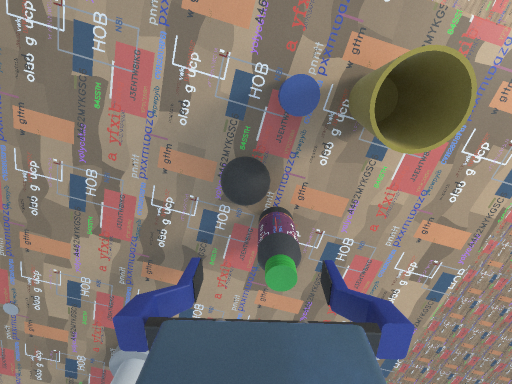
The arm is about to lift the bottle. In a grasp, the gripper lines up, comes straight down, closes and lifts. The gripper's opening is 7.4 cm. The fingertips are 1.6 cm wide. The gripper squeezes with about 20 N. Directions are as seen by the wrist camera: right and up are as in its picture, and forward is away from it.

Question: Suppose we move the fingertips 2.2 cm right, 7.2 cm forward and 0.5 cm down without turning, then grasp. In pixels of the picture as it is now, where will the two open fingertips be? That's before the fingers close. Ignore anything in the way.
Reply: [243, 250] and [326, 252]

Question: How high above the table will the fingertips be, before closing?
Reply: 8.9 cm

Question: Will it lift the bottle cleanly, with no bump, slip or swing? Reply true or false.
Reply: false

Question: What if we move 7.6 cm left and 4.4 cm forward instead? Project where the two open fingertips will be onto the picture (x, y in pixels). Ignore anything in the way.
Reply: [119, 251] and [211, 253]

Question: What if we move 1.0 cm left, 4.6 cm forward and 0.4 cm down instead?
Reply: [201, 256] and [294, 258]

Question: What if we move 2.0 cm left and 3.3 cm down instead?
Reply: [171, 320] and [290, 324]

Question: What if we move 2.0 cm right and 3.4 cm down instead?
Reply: [234, 322] and [353, 325]

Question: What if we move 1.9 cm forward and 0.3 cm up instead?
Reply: [208, 256] and [314, 258]

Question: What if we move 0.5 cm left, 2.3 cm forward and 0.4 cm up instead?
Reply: [201, 253] and [305, 255]
